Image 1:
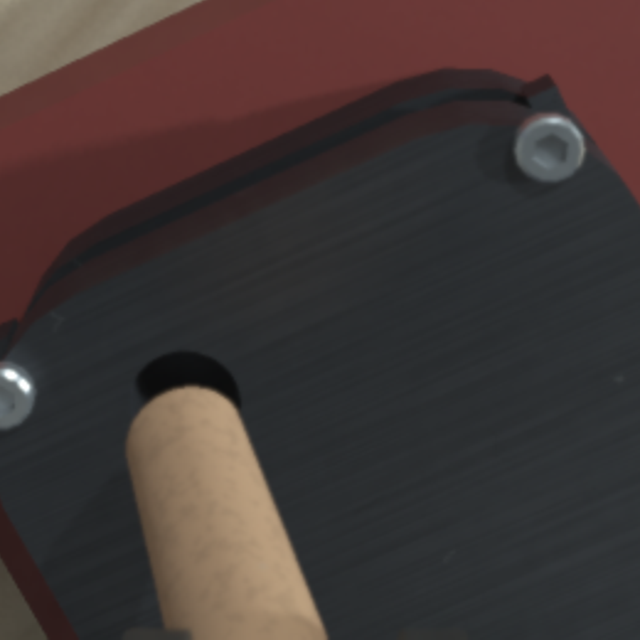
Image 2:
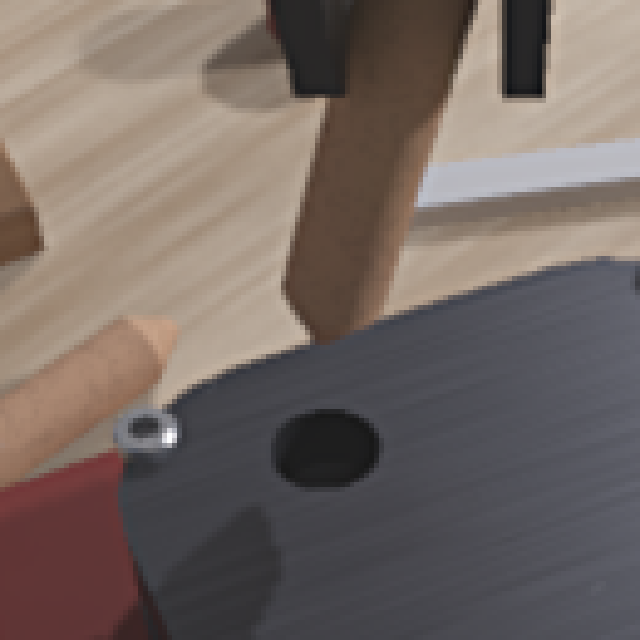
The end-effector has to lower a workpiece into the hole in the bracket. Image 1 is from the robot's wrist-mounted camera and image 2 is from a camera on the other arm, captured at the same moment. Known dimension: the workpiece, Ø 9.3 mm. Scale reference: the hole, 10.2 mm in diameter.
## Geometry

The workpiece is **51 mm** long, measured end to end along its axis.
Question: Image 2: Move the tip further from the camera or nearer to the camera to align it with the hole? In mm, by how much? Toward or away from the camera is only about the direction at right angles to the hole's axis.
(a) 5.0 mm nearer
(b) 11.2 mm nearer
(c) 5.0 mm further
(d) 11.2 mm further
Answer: a
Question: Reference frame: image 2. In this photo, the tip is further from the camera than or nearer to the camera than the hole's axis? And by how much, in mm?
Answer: 5.0 mm further
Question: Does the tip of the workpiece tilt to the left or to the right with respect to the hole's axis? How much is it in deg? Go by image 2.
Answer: 14° left
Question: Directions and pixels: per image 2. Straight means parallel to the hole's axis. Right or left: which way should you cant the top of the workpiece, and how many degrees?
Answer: Left, 14 degrees
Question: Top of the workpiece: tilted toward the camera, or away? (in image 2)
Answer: Toward
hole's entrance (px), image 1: [185, 402]
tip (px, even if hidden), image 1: [173, 405]
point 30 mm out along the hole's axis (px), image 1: [148, 627]
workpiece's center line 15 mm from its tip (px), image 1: [206, 511]
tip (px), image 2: [321, 335]
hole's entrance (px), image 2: [325, 449]
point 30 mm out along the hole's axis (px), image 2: [301, 200]
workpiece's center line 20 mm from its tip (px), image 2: [367, 171]
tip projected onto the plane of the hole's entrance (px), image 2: [328, 408]
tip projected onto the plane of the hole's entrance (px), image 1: [183, 351]
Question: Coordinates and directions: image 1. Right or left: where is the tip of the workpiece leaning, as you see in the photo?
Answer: left
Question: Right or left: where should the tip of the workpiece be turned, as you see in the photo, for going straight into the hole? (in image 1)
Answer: right
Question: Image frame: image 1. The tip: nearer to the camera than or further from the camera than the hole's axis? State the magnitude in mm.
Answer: 5.0 mm nearer
